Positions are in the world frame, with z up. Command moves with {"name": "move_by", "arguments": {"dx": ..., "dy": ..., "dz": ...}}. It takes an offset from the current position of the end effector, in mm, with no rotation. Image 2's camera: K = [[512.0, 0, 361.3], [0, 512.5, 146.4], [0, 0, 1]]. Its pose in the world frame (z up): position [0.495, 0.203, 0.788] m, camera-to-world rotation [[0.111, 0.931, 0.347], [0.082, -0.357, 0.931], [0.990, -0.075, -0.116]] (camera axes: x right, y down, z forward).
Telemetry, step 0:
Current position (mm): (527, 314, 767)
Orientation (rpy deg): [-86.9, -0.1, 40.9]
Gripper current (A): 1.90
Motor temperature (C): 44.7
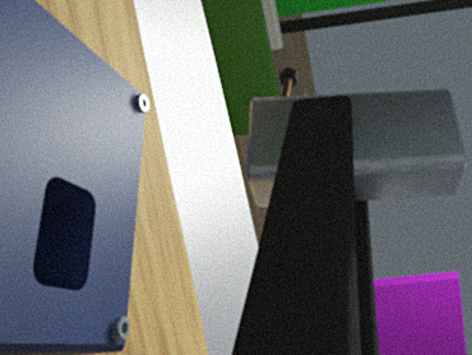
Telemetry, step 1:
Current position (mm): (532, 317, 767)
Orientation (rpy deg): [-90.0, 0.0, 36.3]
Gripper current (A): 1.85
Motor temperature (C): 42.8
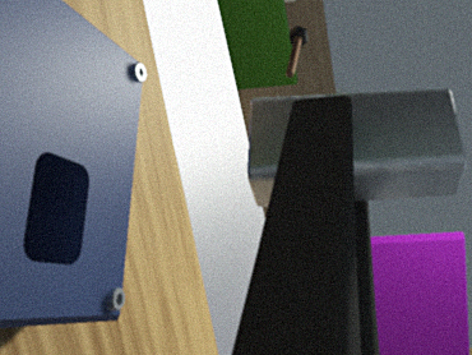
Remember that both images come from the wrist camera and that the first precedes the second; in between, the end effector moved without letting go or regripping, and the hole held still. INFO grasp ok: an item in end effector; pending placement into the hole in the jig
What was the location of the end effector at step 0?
(527, 314, 767)

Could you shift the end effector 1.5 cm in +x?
{"name": "move_by", "arguments": {"dx": 15, "dy": 0, "dz": 0}}

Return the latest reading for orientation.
[-90.0, 0.0, 36.3]
